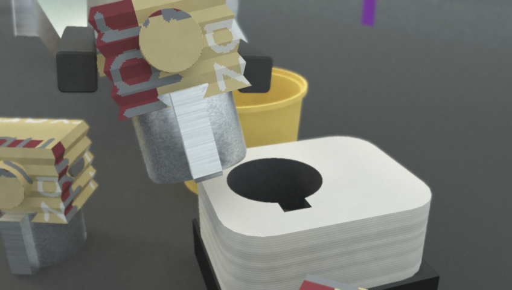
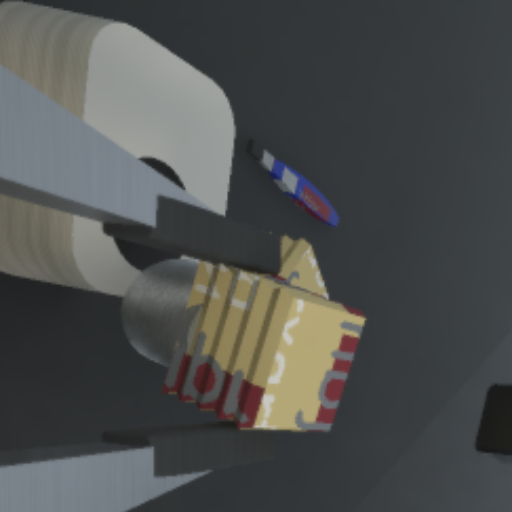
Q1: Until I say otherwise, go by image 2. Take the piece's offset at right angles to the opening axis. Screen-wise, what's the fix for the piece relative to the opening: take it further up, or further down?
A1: Take it further up on the screen.

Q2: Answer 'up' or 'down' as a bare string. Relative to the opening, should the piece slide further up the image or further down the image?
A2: up

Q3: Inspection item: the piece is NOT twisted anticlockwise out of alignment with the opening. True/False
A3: True

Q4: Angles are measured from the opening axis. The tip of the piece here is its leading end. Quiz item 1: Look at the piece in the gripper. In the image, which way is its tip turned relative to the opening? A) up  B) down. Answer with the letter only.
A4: A

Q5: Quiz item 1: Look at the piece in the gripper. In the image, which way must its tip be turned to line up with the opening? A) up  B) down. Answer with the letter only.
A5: B

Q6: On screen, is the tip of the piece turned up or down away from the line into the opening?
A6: up

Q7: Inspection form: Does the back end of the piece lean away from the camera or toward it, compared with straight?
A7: The back end leans 16° toward the camera.
